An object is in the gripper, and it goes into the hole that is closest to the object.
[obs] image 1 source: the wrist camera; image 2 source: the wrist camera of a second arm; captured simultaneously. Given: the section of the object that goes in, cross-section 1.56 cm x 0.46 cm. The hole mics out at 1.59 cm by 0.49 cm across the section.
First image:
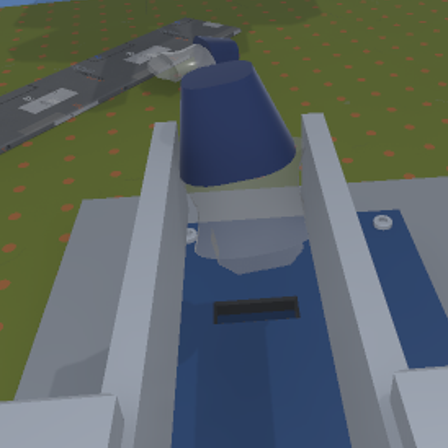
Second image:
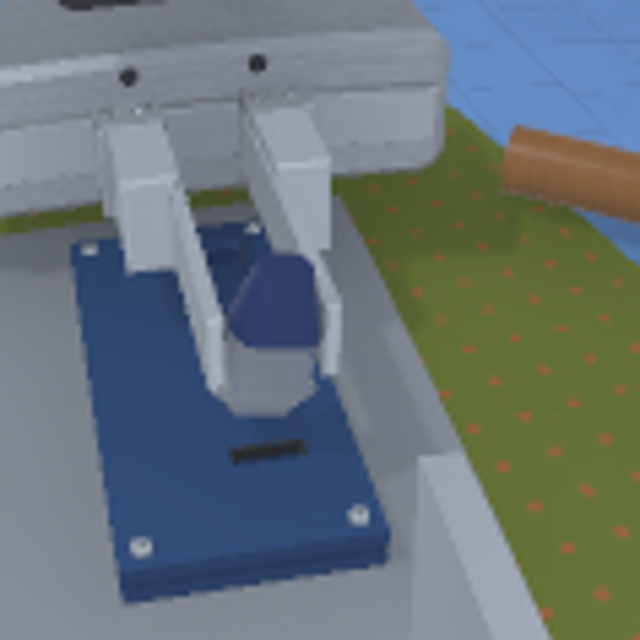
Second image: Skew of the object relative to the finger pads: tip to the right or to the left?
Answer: Left

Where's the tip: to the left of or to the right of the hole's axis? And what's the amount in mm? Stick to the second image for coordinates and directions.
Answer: 2.0 mm left

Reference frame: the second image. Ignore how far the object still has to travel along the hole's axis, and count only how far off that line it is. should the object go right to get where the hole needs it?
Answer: yes

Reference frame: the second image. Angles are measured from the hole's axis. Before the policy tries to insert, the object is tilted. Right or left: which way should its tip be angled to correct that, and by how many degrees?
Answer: Right, 9 degrees

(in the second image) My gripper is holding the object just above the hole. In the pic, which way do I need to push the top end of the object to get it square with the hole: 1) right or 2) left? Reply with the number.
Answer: 2

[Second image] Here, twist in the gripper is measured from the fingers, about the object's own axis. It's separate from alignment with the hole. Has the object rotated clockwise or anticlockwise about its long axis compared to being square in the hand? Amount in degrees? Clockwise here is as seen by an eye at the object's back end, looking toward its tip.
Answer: 0 deg

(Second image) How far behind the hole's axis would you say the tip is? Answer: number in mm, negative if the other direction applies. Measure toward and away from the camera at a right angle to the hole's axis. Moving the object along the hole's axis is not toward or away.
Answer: -0.3

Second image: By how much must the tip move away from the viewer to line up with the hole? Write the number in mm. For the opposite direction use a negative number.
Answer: 0.3

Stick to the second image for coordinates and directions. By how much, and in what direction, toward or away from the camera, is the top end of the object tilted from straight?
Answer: 2° toward the camera

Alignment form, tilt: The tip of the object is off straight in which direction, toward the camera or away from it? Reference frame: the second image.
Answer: The tip is off straight by 2° away from the camera.
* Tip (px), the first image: (264, 264)
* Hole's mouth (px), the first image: (256, 309)
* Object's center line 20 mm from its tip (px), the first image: (241, 174)
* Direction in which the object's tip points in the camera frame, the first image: [0.18, 0.83, 0.53]
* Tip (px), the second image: (258, 411)
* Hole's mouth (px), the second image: (268, 451)
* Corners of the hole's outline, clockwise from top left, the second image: (230, 449), (300, 440), (305, 454), (234, 463)
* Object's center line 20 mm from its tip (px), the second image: (272, 338)
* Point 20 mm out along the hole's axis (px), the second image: (266, 380)
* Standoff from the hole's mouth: 11.9 mm
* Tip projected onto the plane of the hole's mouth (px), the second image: (259, 452)
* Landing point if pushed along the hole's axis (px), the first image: (266, 309)
